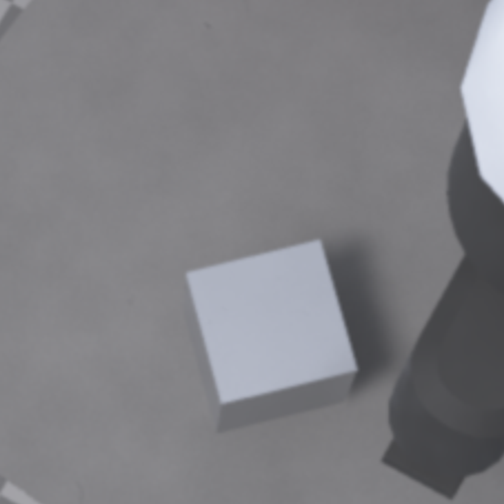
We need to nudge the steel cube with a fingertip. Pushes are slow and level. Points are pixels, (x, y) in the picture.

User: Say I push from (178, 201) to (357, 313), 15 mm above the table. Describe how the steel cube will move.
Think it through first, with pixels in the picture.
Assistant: In the picture, it goes mostly right.
The center of mass is at (267, 339).
The push's line passes above the center of mass.
Pushing right, above the center of mass, turns it clockwise.
Answer: It slides, and turns clockwise by about 40° (seen from above).
